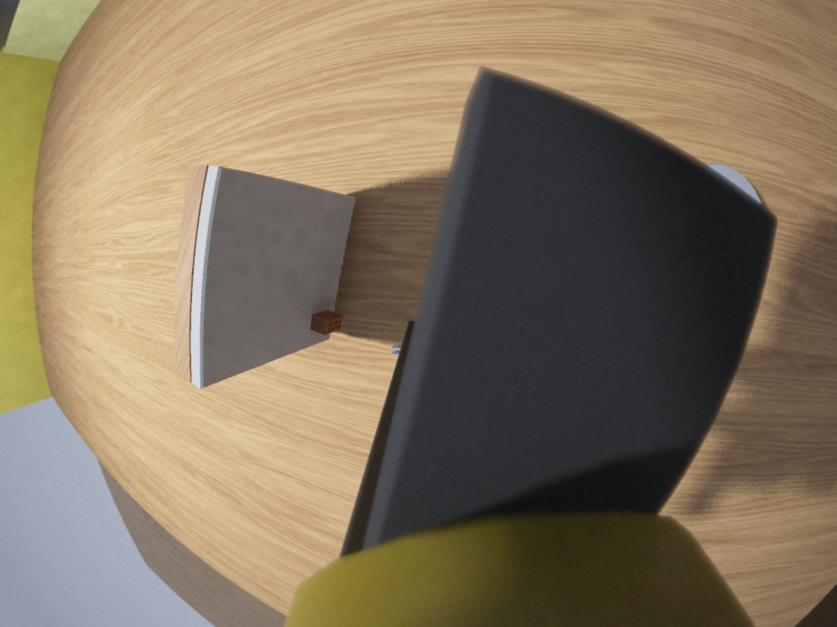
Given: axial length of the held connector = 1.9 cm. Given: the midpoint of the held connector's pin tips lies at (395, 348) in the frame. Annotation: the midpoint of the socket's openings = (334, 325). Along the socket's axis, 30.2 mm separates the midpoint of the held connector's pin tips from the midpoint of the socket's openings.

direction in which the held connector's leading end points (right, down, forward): [-0.93, -0.15, 0.32]
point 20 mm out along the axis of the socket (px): (374, 339)
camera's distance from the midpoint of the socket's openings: 15.6 cm
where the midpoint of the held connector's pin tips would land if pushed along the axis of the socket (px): (334, 325)
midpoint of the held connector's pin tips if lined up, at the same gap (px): (395, 347)

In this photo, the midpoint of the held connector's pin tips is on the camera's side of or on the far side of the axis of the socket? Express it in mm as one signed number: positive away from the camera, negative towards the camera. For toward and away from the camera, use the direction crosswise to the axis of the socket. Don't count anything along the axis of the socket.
0

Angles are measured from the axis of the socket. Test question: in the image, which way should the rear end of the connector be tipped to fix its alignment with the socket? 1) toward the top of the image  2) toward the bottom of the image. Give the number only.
2

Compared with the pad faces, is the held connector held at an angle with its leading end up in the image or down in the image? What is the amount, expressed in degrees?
Hard to tell from this view: somewhere between 23° up and 42° down. A closer look or another angle would help.

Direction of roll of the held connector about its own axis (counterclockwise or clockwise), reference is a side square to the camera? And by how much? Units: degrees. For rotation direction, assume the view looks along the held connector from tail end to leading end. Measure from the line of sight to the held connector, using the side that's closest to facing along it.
19° counterclockwise
